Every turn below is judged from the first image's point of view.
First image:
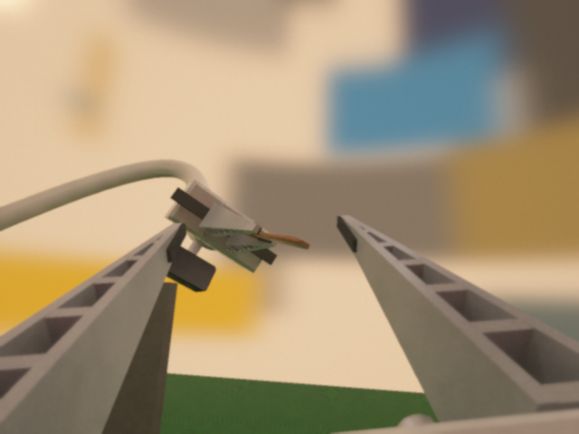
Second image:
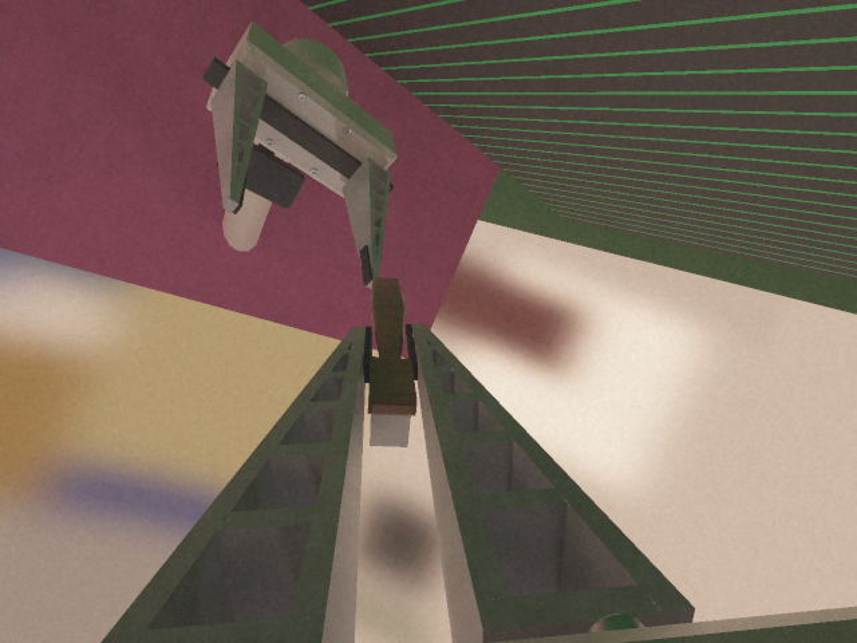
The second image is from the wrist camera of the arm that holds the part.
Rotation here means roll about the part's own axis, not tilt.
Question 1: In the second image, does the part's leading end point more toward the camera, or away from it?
Away
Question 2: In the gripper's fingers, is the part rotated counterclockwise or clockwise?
Counterclockwise
